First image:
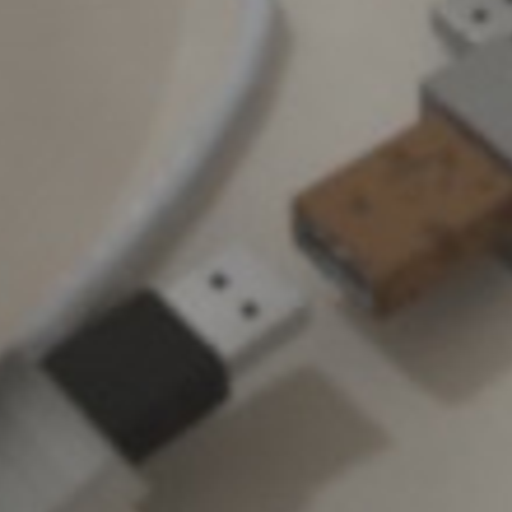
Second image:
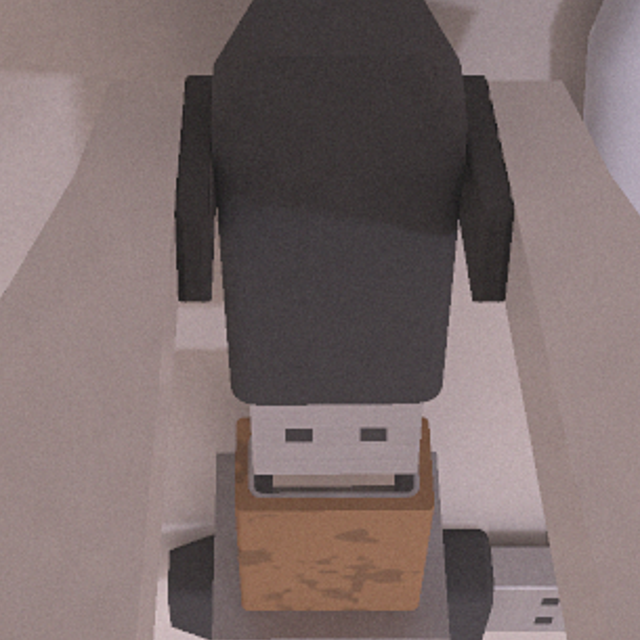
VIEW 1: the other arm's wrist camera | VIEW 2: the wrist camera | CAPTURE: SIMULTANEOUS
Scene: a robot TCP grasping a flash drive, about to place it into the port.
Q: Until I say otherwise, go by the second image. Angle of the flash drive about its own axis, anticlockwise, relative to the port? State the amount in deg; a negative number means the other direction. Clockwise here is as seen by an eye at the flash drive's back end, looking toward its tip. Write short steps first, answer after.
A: Across its tip, its midline runs from (254, 449) to (415, 448)
Matched to the port, that would run from (254, 449) to (415, 448)
So it's rolled about 0°
Final answer: 0
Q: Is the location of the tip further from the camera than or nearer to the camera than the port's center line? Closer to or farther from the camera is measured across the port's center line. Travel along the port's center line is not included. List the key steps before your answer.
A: The second image: tip at (334, 448), port at (333, 462)
The first image: tip at (277, 279), port at (335, 260)
Let g be the gap along the axis, d the offset away from the second image's camera, and s the offset to the right in the second image
s ≈ 0.1 mm
In the second image it looks 1.0 mm out along the axis: 0.44 g + 0.9 d = 1.0
In the first image it looks 6.4 mm out along the axis: 0.91 g + 0.35 d + 0.21 s = 6.4
Solving: g = 8.1 mm, d = -2.9 mm
Final answer: nearer
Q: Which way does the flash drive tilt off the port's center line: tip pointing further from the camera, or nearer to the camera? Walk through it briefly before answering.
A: If it were straight, the flash drive would be seen about 26° from end-on
It's seen about 31° from end-on
Its back end leans 31 - 26 = 5° further from the camera, so its tip points nearer to the camera
Final answer: nearer
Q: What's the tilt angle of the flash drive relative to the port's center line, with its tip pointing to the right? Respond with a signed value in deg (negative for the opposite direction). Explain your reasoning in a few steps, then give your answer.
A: Tip at (334, 448)
30 mm back along its center line: (337, 191)
If it were straight, that would be at (344, 221)
The difference has a component of 8.8 px to the left
At about 16.68 px/mm, that's 8.8 / 16.68 = 0.5 mm
Its back end leans asin(0.5 / 30) = 1° that way, so its tip points to the right
Final answer: 1
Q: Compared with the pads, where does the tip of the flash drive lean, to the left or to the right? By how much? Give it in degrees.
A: right, 1°
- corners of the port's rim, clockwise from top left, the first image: (298, 211), (371, 278), (371, 308), (300, 242)
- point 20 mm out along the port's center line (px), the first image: (190, 350)
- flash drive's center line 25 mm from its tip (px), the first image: (93, 408)
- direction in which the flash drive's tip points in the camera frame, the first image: [0.76, -0.57, 0.31]
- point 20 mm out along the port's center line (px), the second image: (338, 334)
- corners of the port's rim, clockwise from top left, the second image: (254, 433), (411, 433), (415, 492), (253, 493)
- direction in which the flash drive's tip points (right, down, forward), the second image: [0.02, 0.68, 0.73]
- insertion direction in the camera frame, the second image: [0.01, 0.63, 0.78]
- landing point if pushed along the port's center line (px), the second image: (332, 495)
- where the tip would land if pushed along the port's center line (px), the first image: (335, 244)
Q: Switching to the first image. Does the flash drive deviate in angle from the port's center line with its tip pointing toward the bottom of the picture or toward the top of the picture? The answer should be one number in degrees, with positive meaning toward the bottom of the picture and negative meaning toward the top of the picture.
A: -3
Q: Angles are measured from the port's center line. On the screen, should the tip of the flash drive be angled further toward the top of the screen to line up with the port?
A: No
